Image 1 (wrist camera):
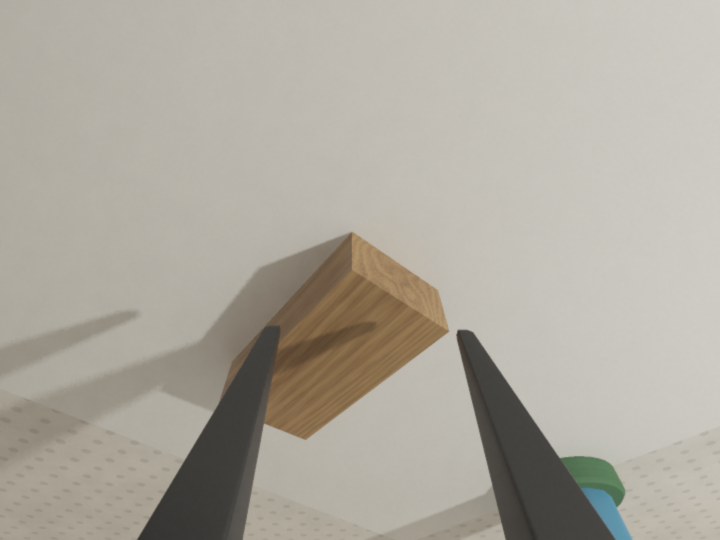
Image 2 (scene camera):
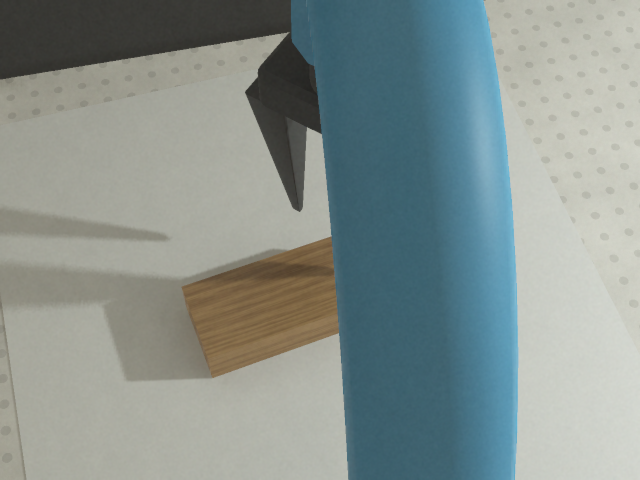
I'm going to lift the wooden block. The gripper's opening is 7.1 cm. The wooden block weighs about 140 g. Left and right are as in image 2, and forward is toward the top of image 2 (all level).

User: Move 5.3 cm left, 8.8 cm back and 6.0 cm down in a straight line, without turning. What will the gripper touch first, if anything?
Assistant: The wooden block
